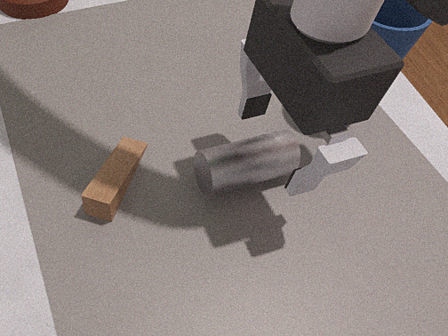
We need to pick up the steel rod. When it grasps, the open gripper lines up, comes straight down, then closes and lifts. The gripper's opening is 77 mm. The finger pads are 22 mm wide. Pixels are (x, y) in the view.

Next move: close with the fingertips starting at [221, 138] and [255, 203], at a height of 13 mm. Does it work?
Yes
